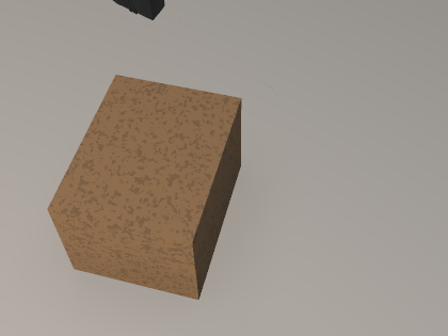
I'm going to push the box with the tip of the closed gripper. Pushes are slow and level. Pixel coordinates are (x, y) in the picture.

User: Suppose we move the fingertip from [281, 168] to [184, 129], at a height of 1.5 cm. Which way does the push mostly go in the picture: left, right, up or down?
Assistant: left

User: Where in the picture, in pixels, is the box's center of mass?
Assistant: [156, 184]

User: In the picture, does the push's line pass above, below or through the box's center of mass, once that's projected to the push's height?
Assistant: Above it

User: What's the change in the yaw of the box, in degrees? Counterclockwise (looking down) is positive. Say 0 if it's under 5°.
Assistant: 42
